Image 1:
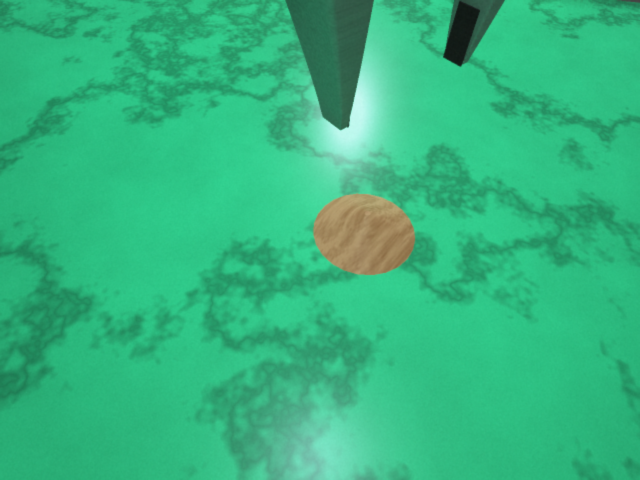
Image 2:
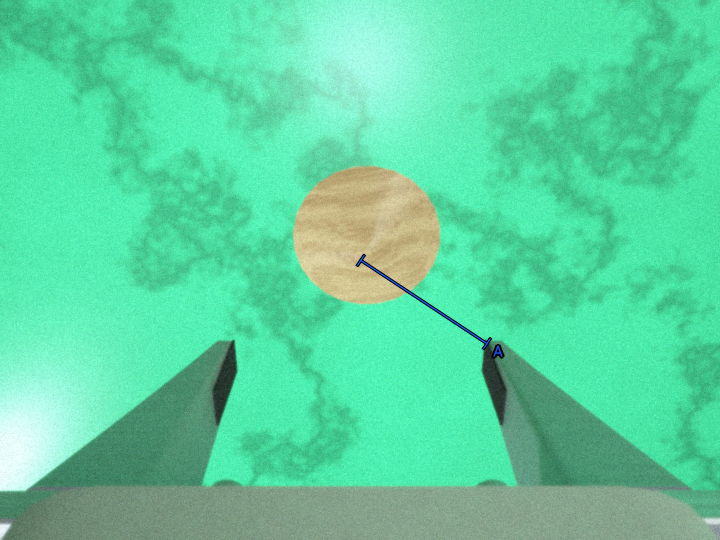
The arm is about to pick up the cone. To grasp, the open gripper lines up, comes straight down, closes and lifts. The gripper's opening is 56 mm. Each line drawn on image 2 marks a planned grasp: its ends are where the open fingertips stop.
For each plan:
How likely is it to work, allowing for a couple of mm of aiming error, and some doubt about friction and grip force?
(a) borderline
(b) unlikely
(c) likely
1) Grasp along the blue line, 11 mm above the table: b
